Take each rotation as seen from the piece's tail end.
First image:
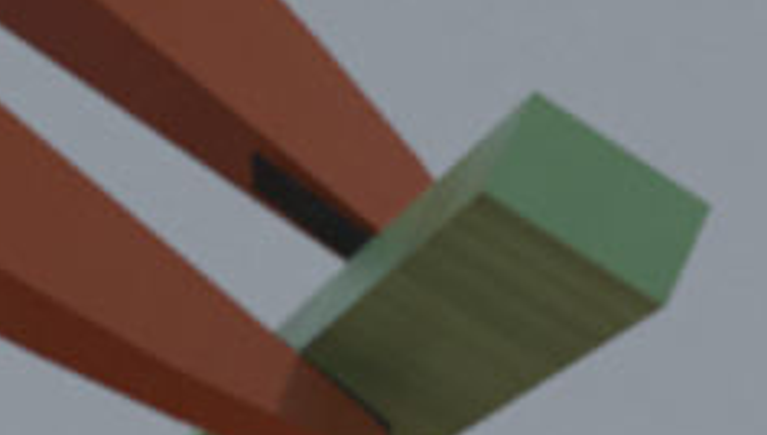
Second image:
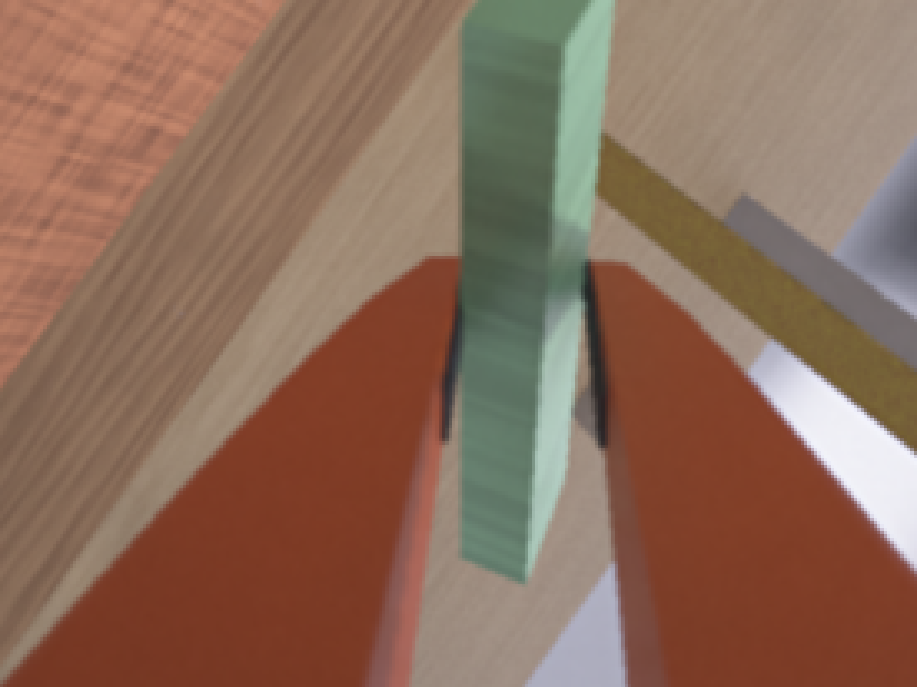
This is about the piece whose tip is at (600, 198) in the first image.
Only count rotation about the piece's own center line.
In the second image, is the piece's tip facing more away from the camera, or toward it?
Away
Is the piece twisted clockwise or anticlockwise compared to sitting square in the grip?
Clockwise
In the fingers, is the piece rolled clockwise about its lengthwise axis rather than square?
Yes
